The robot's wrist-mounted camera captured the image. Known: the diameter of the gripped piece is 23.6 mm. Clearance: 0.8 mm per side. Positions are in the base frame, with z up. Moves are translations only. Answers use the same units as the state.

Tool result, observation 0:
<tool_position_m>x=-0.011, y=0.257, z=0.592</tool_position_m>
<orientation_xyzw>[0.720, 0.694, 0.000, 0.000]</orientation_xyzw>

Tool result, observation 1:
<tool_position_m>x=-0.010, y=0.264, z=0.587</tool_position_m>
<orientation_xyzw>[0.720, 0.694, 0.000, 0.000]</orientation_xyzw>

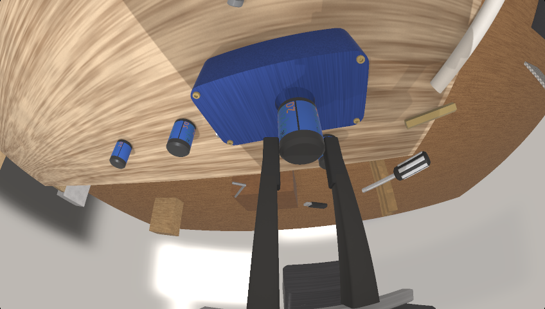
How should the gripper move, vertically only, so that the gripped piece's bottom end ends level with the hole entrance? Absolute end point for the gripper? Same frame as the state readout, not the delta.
x=-0.010, y=0.264, z=0.581
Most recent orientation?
[0.720, 0.694, 0.000, 0.000]
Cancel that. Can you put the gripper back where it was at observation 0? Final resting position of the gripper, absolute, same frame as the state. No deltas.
x=-0.011, y=0.257, z=0.592
